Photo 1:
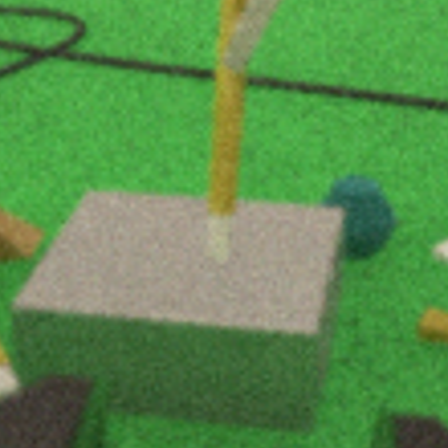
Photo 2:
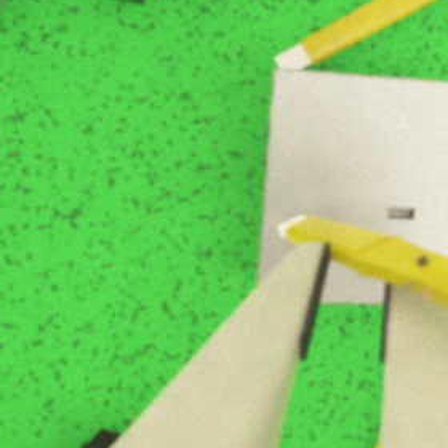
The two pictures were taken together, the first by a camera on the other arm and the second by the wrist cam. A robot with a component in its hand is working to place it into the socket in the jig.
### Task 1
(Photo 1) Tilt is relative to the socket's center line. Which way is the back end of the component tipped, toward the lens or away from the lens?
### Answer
Away from the lens
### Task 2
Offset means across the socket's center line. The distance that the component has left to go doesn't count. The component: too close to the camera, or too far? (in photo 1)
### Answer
Too close
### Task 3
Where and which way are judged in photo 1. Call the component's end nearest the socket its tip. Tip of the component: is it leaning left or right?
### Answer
Left.
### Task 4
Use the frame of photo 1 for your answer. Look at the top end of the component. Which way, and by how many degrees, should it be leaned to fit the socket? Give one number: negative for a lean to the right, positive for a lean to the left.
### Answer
+5°
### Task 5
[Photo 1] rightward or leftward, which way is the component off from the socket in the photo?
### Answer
leftward
